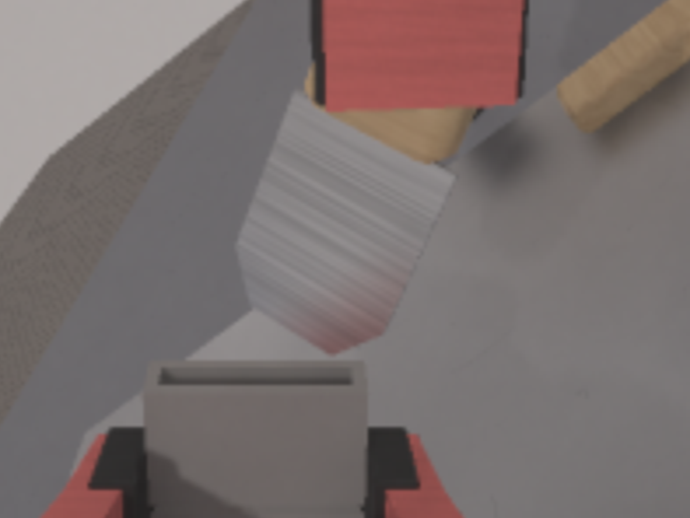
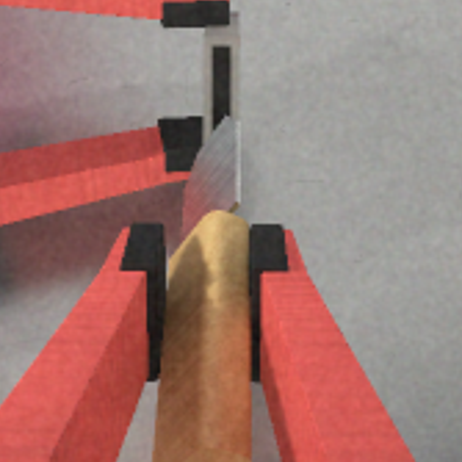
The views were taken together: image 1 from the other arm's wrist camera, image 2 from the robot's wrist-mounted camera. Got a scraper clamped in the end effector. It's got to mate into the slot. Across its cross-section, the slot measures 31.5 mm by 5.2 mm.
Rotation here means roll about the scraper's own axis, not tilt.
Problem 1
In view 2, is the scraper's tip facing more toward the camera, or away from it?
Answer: away

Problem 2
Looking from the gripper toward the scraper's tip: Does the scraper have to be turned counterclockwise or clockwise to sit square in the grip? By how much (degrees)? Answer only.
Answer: counterclockwise, 29 degrees

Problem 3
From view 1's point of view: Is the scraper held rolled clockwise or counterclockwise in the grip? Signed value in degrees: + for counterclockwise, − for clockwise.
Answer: -29

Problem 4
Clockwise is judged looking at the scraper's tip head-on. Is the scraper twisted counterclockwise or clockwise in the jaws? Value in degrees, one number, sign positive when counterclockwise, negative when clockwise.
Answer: 29

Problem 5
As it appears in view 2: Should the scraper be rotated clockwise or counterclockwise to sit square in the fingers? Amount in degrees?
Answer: counterclockwise, 29 degrees
